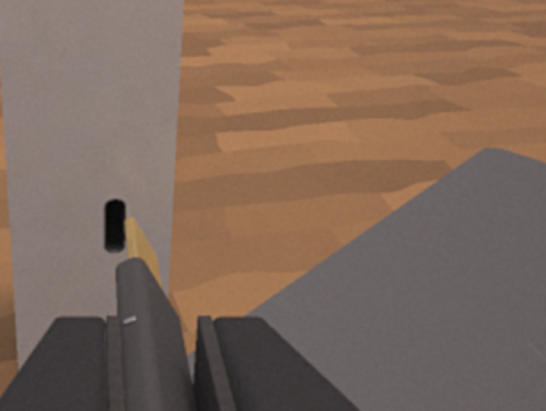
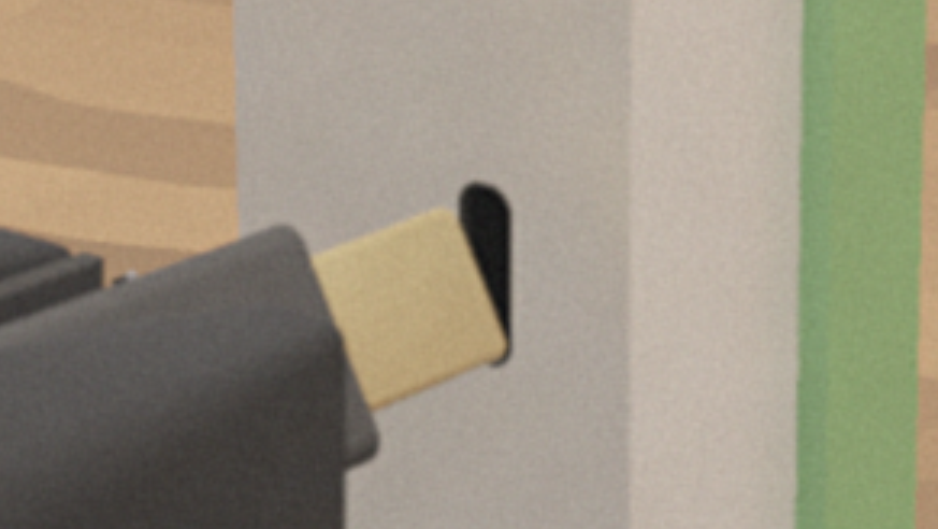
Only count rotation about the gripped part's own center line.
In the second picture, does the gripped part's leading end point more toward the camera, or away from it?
away
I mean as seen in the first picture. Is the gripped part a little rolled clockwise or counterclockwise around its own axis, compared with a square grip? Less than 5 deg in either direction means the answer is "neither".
counterclockwise
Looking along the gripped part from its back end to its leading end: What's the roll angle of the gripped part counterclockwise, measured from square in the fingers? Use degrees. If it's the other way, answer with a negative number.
28
